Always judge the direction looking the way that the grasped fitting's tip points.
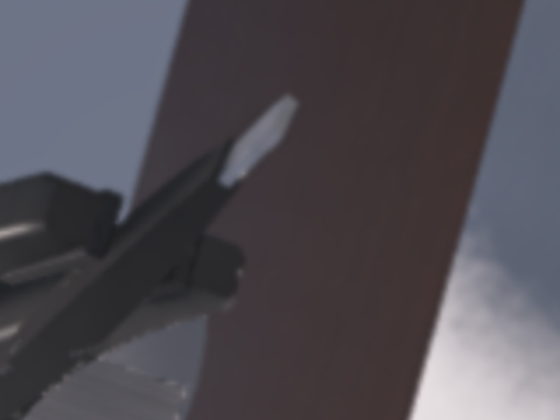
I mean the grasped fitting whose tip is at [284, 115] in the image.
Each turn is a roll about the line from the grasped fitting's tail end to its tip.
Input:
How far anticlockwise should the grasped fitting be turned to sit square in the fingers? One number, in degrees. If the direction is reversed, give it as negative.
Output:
-18
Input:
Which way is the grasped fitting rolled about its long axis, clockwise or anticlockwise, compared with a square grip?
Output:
Anticlockwise
